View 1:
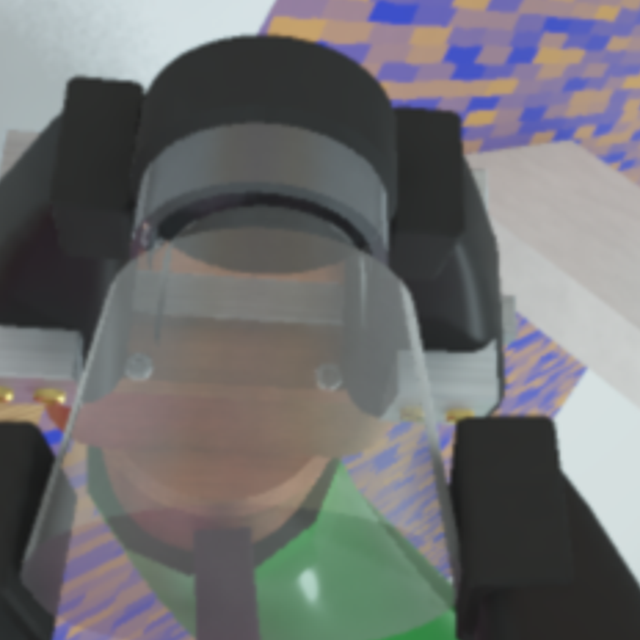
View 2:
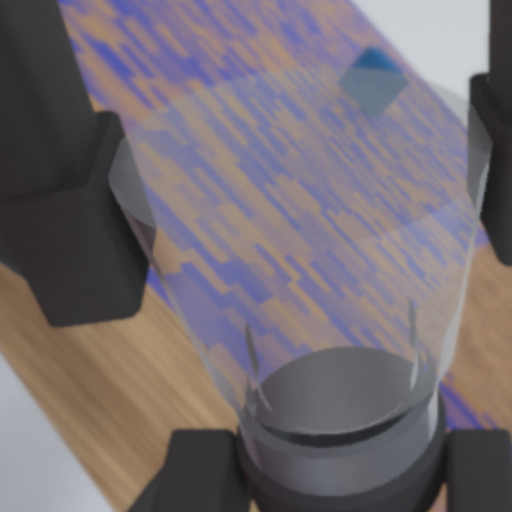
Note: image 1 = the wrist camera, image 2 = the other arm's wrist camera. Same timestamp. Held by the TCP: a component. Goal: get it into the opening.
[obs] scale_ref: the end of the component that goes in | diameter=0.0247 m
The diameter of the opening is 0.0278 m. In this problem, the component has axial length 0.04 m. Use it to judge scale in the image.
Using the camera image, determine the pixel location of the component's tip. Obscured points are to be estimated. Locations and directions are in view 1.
[265, 263]

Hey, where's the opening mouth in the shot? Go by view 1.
[260, 262]

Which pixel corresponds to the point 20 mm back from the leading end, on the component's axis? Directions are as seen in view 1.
[256, 411]

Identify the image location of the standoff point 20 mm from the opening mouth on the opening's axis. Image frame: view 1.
[250, 409]

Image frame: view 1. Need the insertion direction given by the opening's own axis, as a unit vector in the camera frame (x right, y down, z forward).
[-0.01, -0.78, 0.63]

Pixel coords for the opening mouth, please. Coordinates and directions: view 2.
[335, 375]

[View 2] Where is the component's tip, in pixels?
[338, 374]

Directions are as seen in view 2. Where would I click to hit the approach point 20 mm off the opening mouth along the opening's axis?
[319, 274]

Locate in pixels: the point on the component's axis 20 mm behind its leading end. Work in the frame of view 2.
[324, 272]

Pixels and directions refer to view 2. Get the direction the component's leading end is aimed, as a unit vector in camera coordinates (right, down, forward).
[0.02, 0.76, 0.65]

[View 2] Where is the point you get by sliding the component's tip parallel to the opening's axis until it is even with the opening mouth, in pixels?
[339, 375]

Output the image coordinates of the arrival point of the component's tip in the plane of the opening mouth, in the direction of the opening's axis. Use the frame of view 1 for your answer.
[265, 262]

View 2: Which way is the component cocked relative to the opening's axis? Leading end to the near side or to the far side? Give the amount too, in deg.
0 deg
